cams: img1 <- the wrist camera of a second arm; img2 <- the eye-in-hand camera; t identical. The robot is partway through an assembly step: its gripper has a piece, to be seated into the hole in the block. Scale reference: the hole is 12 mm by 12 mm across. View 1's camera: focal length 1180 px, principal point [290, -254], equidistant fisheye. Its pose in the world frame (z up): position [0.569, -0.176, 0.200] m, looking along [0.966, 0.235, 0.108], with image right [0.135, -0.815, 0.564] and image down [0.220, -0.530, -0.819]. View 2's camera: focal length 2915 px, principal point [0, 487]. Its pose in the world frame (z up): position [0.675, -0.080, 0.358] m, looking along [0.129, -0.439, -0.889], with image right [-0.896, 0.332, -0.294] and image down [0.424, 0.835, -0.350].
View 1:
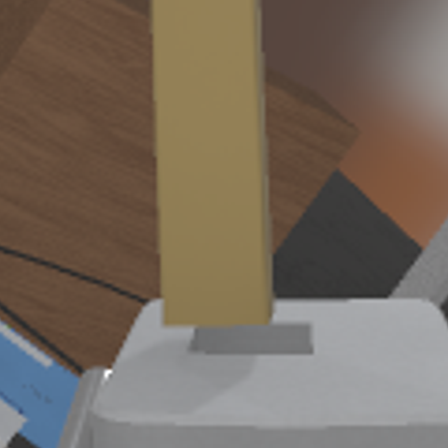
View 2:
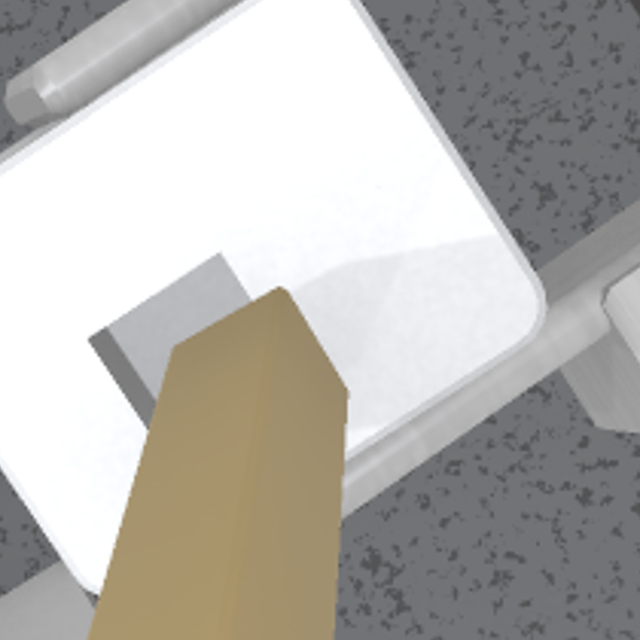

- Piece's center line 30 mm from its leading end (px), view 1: [207, 19]
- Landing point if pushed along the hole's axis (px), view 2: [258, 367]
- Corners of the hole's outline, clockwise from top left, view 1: [196, 321], [311, 323], [313, 354], [187, 353]

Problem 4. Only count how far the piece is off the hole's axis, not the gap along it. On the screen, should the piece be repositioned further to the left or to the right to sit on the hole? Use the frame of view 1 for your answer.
It should be repositioned further to the right.

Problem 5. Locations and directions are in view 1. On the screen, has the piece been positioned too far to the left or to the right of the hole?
It has been positioned too far to the left.
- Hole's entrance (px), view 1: [252, 337]
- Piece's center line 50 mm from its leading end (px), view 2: [221, 592]

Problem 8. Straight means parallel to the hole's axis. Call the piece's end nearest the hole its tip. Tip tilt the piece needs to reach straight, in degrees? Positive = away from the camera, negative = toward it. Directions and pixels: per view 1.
+7°

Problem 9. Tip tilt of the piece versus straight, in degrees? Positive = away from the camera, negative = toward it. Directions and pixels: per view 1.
-7°
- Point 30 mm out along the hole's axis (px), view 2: [202, 427]

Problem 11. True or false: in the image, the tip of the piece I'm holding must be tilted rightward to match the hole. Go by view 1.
False
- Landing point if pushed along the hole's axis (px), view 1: [220, 347]
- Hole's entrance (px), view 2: [196, 361]

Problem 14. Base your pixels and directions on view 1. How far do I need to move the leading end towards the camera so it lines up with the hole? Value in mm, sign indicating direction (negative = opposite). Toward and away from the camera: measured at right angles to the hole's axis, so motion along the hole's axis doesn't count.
-3

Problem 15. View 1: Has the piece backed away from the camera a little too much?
No
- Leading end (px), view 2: [259, 373]
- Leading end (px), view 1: [220, 319]

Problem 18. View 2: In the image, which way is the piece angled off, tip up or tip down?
Tip up

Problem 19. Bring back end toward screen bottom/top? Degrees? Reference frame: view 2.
Toward screen top, 6°
